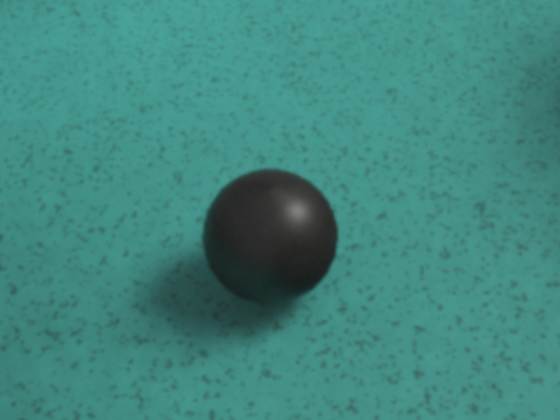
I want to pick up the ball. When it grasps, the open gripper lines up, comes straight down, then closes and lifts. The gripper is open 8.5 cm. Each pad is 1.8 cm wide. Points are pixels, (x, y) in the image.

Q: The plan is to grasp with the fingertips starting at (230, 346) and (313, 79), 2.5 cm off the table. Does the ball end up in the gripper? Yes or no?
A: No
